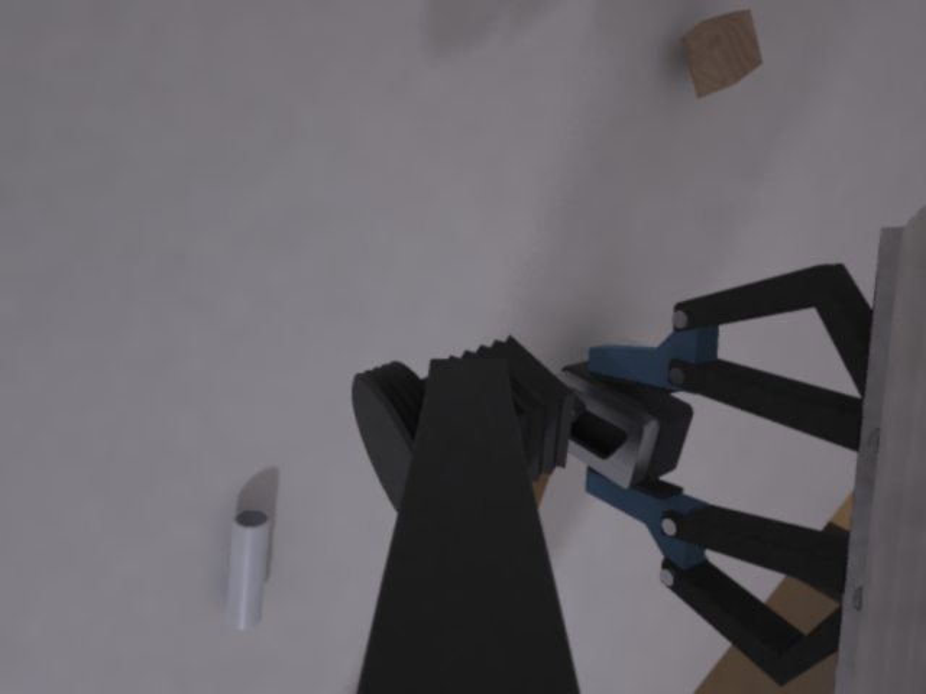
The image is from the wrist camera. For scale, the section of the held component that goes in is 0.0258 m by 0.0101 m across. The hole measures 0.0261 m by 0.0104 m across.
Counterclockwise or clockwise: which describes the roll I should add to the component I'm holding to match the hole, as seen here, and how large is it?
Counterclockwise, 7°.
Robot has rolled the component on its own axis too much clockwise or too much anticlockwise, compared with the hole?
clockwise
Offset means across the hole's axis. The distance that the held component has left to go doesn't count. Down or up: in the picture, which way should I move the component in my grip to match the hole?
down
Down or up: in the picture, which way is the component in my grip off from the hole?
up
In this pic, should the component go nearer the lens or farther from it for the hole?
Farther
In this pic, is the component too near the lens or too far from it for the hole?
Too near
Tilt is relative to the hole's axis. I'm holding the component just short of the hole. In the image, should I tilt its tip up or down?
Down
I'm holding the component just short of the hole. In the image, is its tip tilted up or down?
Up
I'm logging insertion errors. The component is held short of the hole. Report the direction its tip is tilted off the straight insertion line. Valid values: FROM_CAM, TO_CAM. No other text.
TO_CAM
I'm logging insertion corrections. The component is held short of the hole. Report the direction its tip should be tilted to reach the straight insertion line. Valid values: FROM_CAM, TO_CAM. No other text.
FROM_CAM
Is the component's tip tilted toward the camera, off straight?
Yes.
